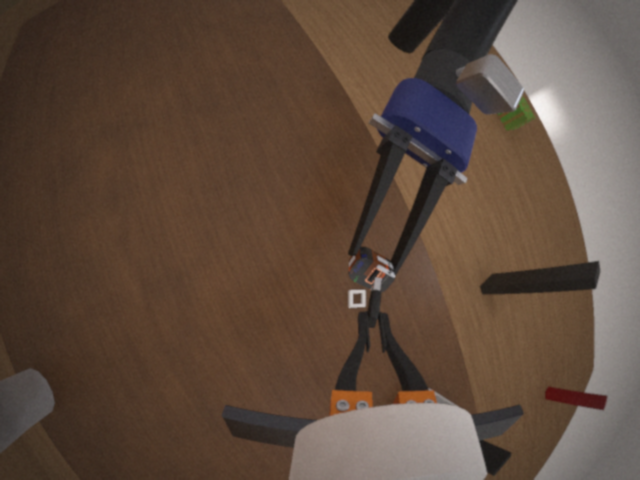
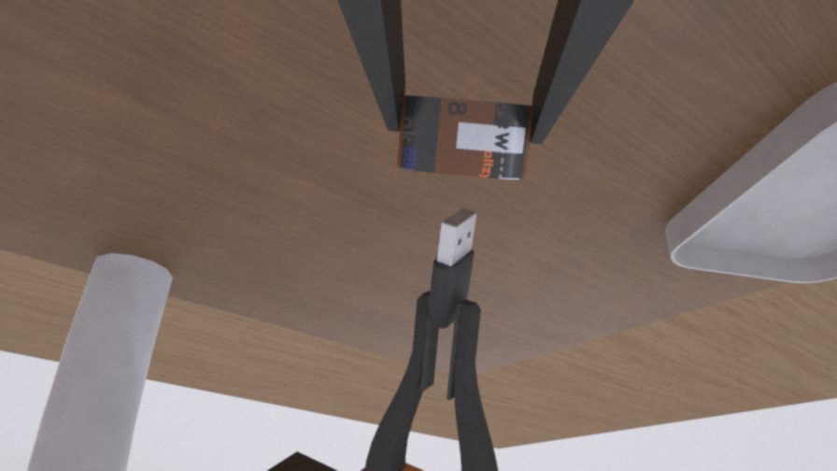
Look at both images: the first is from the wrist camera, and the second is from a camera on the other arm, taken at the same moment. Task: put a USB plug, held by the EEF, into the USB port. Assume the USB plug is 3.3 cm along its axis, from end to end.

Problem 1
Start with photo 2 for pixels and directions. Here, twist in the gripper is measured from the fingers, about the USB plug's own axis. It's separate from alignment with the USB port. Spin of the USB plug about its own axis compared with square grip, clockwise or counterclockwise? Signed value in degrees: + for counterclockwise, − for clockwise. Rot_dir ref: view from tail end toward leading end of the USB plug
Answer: 1
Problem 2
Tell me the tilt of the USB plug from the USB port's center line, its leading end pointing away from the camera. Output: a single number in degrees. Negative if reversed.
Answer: -15
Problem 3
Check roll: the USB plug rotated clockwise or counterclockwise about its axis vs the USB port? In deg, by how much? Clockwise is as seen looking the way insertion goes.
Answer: counterclockwise, 27 degrees
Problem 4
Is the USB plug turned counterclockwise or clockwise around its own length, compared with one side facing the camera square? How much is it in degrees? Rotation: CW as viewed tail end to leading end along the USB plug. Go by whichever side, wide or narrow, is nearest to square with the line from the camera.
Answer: counterclockwise, 26 degrees
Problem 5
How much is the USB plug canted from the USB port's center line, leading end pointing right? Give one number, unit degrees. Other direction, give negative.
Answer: 2
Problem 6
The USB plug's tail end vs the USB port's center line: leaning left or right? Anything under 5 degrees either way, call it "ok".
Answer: ok
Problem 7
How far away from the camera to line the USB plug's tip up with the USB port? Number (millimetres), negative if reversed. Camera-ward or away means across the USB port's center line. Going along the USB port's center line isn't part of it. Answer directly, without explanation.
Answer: 2
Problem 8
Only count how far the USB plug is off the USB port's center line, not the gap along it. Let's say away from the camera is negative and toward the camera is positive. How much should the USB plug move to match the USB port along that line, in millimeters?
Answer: -2 mm
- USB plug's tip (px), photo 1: (377,283)
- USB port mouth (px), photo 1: (373,275)
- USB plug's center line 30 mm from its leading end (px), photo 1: (372,318)
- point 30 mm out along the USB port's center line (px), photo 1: (376,302)
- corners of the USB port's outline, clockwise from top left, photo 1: (375,268), (381,271), (371,283), (366,280)
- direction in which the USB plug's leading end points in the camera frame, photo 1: [0.26, -0.62, 0.74]
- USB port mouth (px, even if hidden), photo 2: (463,171)
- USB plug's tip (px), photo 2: (459,216)
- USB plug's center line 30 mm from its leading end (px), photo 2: (447,308)
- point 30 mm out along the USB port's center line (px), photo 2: (452,278)
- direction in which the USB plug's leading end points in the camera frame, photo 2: [0.08, -0.88, -0.47]
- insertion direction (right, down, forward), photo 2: [0.08, -0.97, -0.22]
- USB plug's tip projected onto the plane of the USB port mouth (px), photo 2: (464,172)
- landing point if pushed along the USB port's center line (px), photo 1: (375,273)
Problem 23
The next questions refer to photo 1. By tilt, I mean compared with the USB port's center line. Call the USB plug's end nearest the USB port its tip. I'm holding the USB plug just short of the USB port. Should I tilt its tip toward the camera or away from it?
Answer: Away from the camera.
